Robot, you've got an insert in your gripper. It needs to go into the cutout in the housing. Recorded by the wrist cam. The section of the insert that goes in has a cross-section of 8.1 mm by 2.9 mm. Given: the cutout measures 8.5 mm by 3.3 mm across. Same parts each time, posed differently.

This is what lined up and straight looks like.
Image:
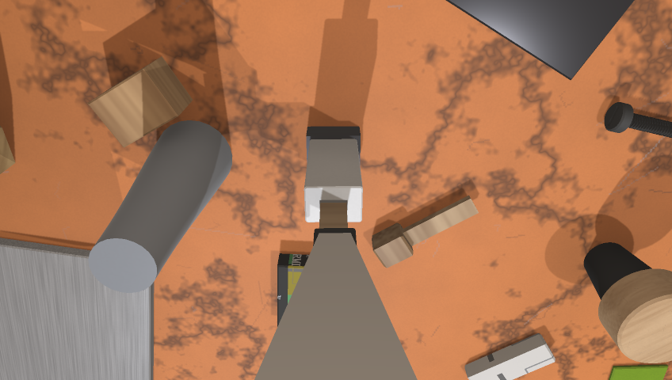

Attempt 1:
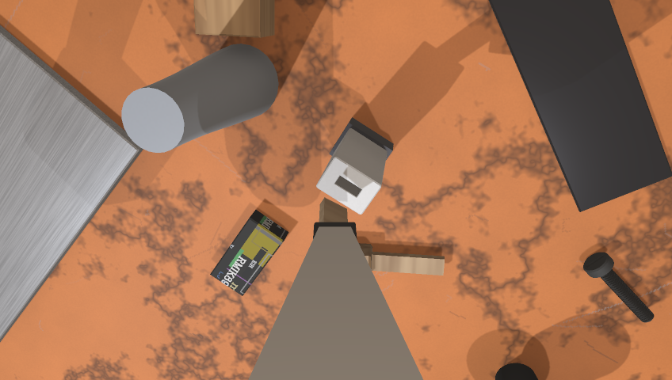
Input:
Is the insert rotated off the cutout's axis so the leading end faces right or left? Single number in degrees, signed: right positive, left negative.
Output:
-10
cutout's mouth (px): (348, 186)
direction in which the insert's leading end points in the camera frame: [0.00, -0.46, 0.89]

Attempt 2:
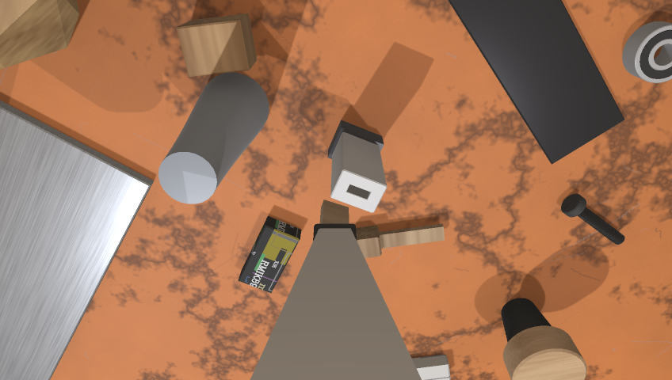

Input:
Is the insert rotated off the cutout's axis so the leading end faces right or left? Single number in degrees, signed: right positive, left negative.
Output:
0
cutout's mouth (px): (358, 192)
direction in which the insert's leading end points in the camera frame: [0.01, -0.45, 0.89]
